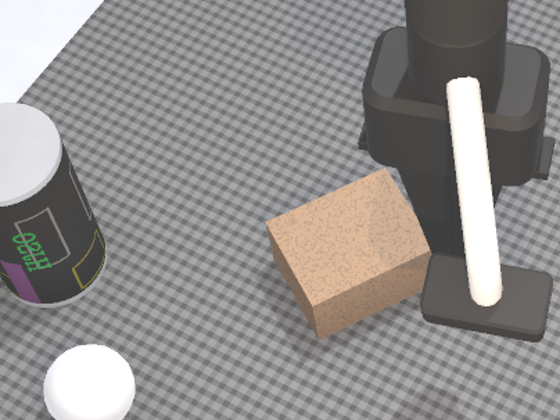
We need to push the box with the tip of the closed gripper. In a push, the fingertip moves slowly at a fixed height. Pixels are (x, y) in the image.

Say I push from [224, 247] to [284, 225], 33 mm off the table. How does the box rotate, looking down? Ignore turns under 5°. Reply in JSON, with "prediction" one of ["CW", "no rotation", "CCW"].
{"prediction": "CW"}
